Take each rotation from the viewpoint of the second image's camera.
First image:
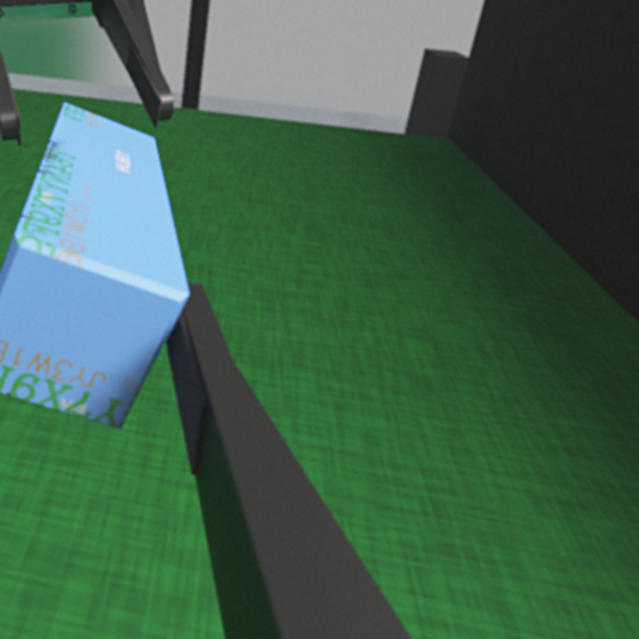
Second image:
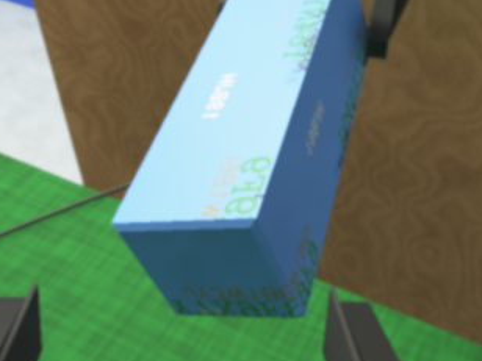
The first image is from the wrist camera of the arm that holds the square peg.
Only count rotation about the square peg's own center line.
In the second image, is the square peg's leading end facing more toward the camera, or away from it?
toward
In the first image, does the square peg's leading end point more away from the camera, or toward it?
away
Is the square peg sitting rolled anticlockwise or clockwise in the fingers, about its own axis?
anticlockwise
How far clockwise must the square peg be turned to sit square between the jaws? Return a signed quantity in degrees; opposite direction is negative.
19
